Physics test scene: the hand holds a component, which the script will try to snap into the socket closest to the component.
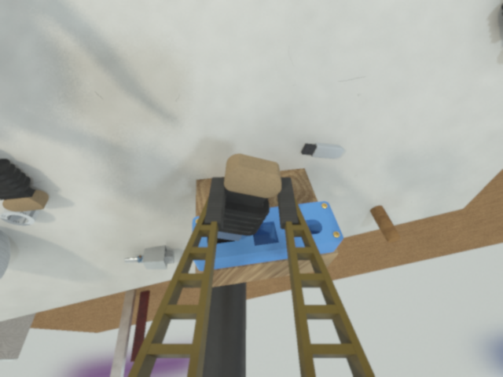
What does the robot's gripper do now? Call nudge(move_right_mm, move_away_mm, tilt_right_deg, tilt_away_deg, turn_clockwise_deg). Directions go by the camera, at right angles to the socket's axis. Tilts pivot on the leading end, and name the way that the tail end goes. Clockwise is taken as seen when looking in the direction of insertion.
nudge(-4.5, 1.9, -17, 1, -9)
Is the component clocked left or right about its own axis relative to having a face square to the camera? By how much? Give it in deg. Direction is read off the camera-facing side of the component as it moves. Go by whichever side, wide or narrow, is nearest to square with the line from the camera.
right, 18°
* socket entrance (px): (220, 238)
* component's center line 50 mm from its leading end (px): (243, 197)
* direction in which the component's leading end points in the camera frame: [-0.30, 0.63, 0.72]
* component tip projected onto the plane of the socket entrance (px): (226, 239)
